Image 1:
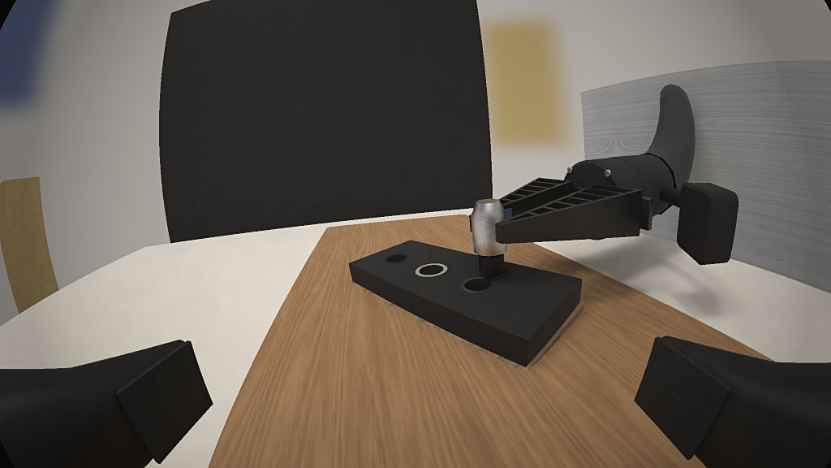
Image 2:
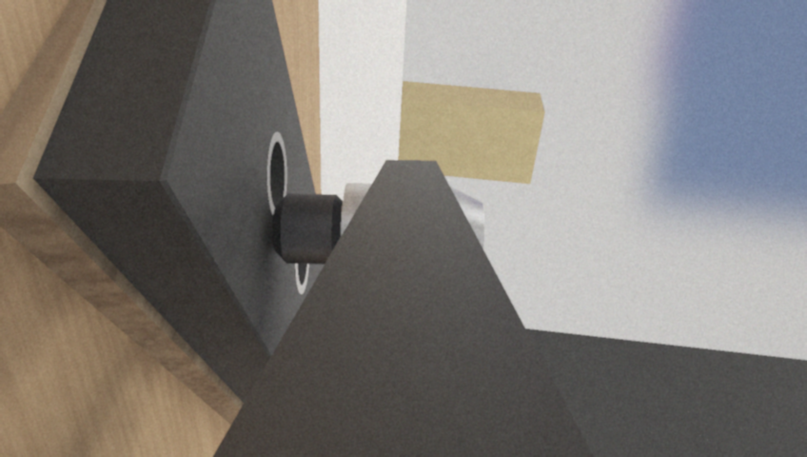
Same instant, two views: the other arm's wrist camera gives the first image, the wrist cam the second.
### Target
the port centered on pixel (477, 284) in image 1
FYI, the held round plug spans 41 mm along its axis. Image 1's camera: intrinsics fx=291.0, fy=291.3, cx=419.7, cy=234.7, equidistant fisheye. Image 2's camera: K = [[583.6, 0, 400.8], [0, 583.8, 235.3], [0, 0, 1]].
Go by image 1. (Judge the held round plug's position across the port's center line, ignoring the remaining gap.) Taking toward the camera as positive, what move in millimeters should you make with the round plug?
10.2 mm
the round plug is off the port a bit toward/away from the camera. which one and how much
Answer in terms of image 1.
away, 10.2 mm
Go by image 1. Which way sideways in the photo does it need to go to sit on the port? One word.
left
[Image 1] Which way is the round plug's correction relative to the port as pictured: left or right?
Left
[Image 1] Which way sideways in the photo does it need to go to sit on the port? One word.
left
